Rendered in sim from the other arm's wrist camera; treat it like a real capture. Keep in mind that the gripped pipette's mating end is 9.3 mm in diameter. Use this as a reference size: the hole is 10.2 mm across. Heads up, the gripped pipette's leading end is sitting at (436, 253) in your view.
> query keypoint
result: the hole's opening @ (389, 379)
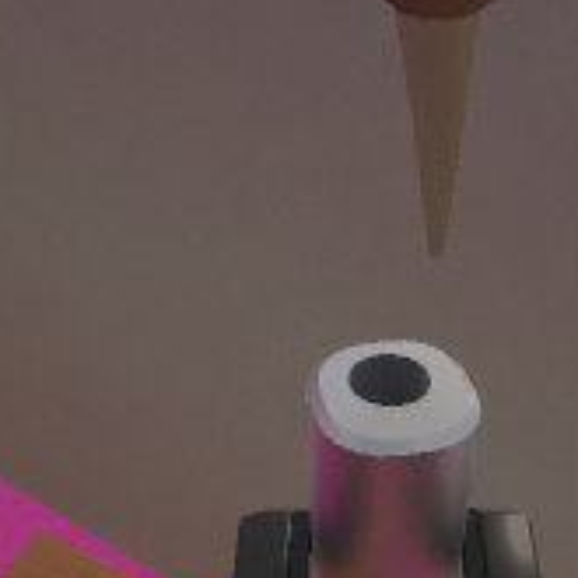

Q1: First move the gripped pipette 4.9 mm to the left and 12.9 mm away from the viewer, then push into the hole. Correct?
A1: No. That move goes the wrong way. Swing the gripped pipette's rear end 2° to the right and 7° away from the viewer, pivoting on its tip. Move the gripped pipette 4.9 mm to the left and 12.9 mm toward the viewer. Then guide it straight in.
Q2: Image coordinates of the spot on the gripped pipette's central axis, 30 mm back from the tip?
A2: (438, 46)
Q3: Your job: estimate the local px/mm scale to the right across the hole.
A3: 8.1
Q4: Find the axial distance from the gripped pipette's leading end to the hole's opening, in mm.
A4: 10.6 mm
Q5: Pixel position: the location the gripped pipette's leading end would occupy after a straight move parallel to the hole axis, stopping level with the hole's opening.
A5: (431, 320)
